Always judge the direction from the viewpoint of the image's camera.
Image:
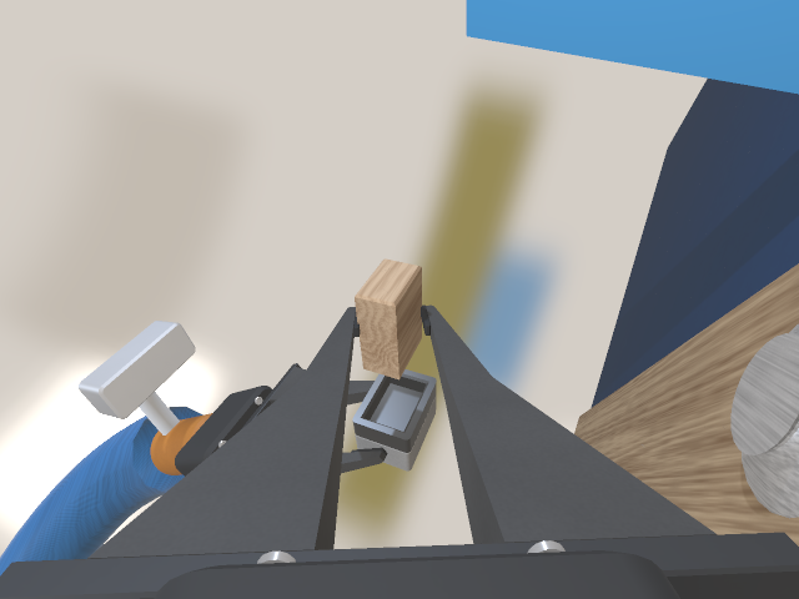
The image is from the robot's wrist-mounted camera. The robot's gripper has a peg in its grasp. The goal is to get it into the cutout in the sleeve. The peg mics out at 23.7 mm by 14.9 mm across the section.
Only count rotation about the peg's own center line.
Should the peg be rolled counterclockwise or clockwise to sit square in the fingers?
Counterclockwise

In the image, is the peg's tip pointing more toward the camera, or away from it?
Away
